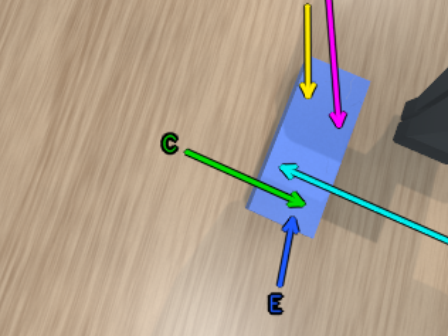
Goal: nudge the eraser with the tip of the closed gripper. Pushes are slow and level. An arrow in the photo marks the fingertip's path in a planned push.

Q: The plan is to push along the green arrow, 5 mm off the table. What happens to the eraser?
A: It slides, and turns counterclockwise by about 45° (seen from above).
